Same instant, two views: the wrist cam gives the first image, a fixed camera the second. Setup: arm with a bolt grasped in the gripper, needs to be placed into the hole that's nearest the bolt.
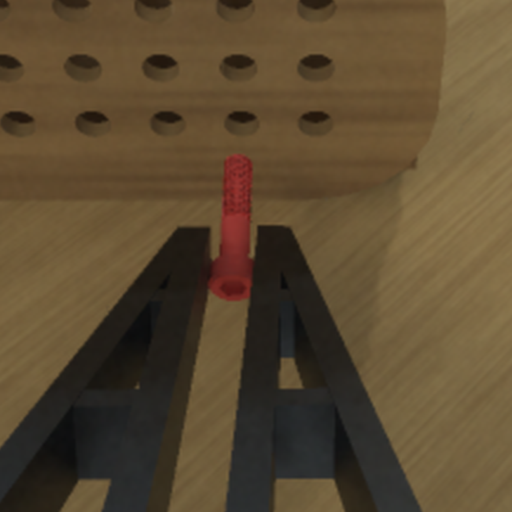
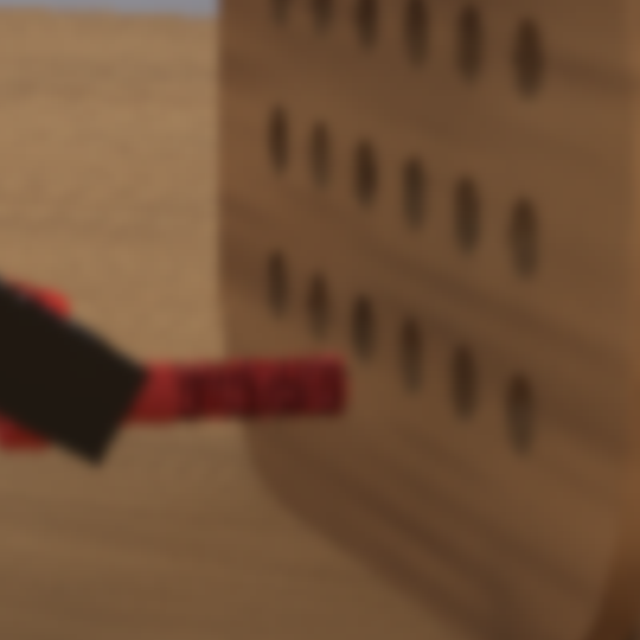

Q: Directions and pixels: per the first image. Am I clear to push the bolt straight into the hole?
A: Yes. It's lined up and straight, so slide it straight in.
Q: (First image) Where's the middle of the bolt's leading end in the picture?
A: (238, 163)
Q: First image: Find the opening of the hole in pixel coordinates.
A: (241, 123)
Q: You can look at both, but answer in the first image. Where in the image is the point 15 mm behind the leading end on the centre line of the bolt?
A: (234, 247)
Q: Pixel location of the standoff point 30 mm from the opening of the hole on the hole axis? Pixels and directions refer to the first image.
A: (234, 291)
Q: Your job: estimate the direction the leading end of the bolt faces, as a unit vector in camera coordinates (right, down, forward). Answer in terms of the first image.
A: [-0.02, -0.75, 0.66]
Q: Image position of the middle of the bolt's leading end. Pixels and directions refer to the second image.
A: (340, 385)
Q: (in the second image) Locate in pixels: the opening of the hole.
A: (463, 384)
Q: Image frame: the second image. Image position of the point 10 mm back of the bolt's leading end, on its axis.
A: (182, 392)
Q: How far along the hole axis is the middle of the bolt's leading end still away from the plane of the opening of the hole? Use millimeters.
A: 7.9 mm
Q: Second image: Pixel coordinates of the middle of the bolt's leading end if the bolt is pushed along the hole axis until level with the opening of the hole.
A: (462, 380)
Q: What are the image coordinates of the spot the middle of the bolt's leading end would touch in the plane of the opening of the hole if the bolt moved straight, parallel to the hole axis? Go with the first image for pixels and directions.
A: (240, 122)
